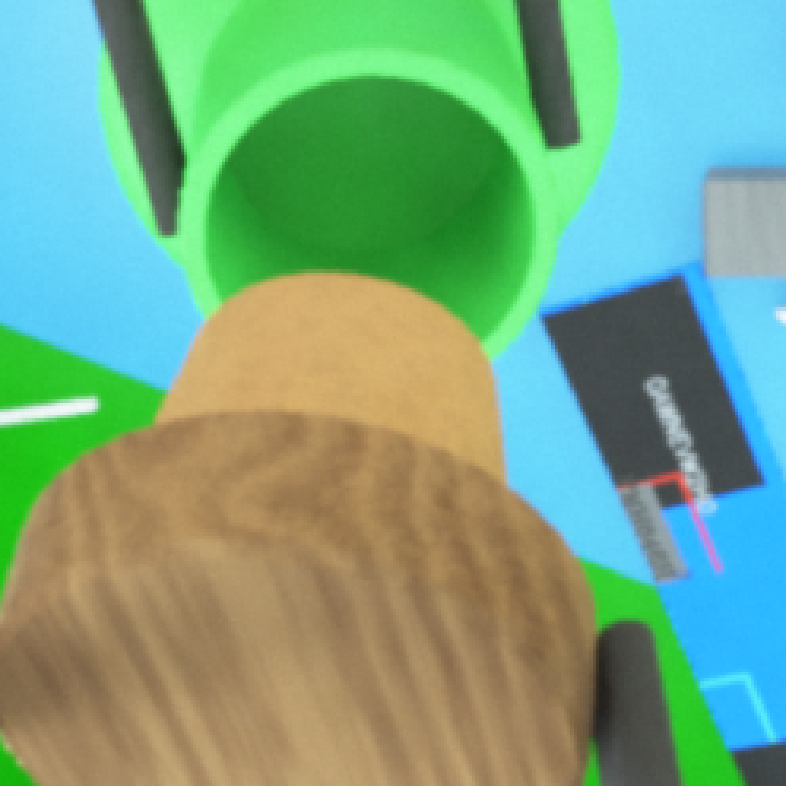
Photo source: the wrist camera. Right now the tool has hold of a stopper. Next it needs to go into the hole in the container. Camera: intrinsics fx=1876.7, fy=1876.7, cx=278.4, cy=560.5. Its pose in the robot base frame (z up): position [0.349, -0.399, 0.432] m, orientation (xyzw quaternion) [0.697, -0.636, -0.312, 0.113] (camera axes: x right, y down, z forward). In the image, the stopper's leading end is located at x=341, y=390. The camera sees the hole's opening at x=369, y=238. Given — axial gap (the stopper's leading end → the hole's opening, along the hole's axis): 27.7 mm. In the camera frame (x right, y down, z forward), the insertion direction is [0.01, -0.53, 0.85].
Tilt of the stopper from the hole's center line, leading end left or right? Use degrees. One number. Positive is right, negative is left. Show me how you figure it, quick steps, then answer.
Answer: Leading end at x=341, y=390
30 mm back along its center line: x=292, y=675
If it were straight, that would be at x=348, y=579
The difference has a component of 64.2 px left
At about 13.63 px/mm, that's 64.2 / 13.63 = 4.7 mm
Its back end leans asin(4.7 / 30) = 9° that way, so its leading end points right
So: +9
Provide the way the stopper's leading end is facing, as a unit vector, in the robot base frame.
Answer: [0.27, 0.14, -0.95]
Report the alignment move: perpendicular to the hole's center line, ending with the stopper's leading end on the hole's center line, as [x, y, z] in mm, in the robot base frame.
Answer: [2.5, -3.0, -1.0]
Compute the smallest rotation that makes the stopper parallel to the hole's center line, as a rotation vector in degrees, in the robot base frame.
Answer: [8, 18, 5]
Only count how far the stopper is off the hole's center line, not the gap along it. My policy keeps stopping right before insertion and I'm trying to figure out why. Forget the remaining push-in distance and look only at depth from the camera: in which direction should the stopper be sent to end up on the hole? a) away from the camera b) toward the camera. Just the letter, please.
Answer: b
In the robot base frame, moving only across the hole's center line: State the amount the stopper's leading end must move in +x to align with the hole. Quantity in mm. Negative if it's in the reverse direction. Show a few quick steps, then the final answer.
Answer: Move right ≈ 3.3 mm, along [0.07, -0.96, -0.28]
Move away from the camera ≈ -2.2 mm, along [-1.00, -0.08, 0.04]
x: 3.3 × 0.07 + -2.2 × -1.0 = 2.4 mm
So: +2.4
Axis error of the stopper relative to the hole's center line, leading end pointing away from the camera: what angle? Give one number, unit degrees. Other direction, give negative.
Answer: -19
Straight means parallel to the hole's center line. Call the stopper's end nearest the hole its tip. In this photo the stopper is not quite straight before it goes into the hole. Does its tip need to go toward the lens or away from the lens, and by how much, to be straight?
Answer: Away from the lens, 19°
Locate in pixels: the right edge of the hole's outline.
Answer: x=536, y=227
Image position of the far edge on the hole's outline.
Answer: x=377, y=386
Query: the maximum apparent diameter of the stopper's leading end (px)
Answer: 312 px
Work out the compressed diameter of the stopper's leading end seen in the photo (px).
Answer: 217 px
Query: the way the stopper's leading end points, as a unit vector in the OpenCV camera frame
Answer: [0.14, -0.77, 0.62]
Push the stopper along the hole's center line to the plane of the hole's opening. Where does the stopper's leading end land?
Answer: x=336, y=262
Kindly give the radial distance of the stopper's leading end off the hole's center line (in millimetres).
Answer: 4.0 mm
